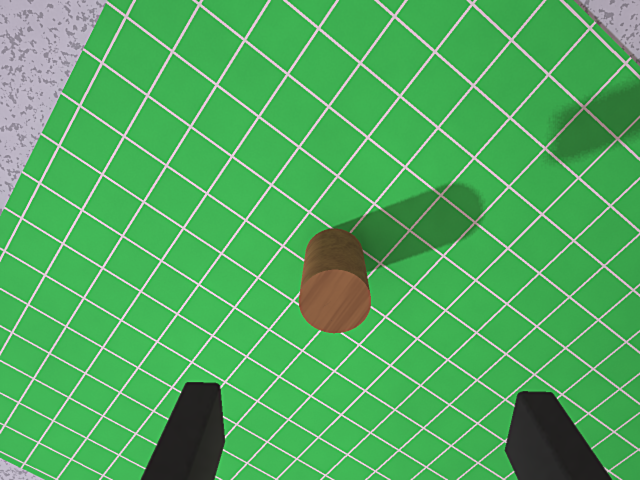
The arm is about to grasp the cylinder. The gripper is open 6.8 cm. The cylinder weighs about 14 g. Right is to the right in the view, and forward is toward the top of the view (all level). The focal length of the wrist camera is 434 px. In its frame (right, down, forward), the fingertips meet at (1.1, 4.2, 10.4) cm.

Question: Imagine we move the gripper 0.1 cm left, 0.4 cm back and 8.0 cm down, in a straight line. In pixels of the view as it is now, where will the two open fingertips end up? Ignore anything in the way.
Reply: (267, 277) and (431, 281)

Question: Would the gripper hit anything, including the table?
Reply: No.

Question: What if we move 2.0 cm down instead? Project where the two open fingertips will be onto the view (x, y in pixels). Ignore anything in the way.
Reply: (240, 359) and (481, 366)

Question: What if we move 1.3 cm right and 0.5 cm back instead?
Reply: (278, 430) and (560, 439)
